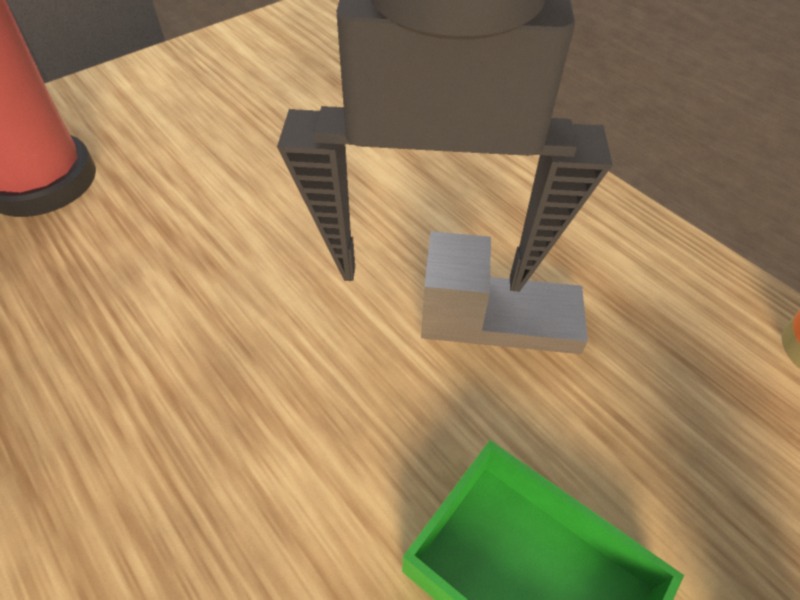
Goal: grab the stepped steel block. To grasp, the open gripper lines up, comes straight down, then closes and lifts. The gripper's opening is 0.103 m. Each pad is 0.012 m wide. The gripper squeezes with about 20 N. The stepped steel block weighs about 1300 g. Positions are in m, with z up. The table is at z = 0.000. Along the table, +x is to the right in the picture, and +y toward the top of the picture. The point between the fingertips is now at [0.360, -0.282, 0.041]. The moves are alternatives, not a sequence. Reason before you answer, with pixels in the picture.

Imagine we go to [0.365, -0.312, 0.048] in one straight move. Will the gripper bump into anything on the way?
Path of the gripper's tip: [431, 279] to [442, 309]
Height above the table: 0.041 m to 0.048 m
Nothing is in the way.
Answer: No

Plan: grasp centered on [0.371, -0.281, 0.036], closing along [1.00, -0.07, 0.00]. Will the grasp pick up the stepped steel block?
Open fingertips: [372, 278] and [525, 287]
Their height above the table: 0.036 m
Way in: clear.
The fingers overlap it by 0.022 m from their tips.
Width at the pads: 0.040 m
Once gripped, the pads press on it head-on.
Weight: about 1300 g
Center of mass: [480, 297], 0.017 m horizontally from the middle of where it's gripped
The pads can hold that.
Answer: Yes

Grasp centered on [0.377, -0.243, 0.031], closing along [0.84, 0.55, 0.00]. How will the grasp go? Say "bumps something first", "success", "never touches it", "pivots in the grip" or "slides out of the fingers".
Open fingertips: [393, 275] and [509, 218]
Their height above the table: 0.031 m
Way in: clear.
The fingers overlap it by 0.026 m from their tips.
They meet a corner or a slope.
That's too steep for friction to hold.
Answer: slides out of the fingers
